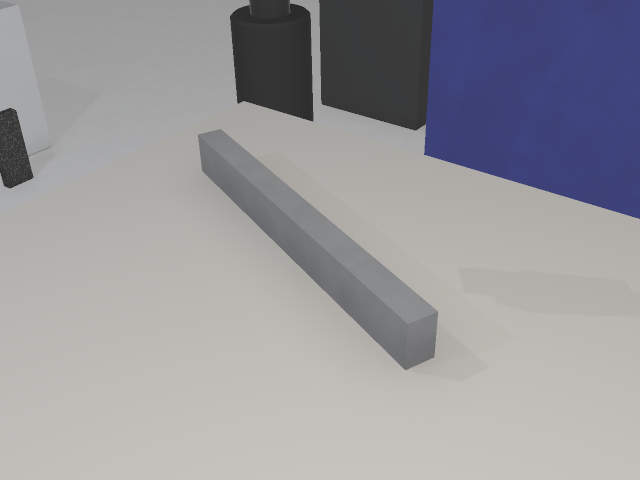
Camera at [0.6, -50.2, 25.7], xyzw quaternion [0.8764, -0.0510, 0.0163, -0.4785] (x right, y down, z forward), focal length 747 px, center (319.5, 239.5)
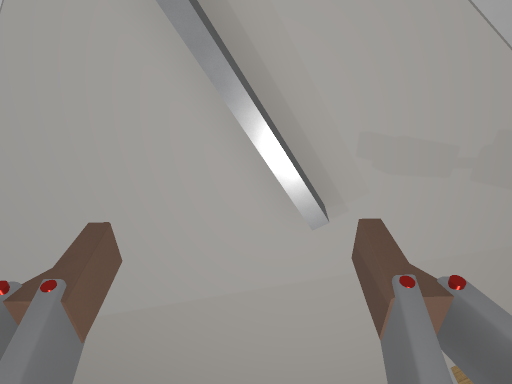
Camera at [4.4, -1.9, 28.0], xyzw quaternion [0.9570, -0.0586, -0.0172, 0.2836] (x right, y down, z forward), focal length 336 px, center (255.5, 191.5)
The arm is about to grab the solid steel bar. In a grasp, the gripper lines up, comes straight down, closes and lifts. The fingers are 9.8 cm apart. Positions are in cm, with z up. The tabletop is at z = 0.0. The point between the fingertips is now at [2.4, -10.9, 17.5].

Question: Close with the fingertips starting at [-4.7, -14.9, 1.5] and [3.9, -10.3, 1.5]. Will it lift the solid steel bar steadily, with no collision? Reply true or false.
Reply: true
